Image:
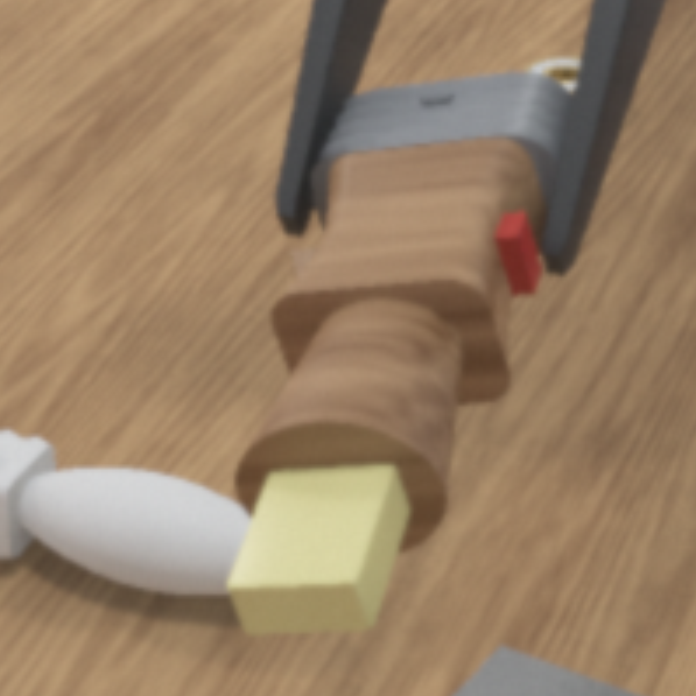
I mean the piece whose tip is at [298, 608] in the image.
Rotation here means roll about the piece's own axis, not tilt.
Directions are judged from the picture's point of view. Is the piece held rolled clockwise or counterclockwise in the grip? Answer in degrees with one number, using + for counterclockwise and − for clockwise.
+13
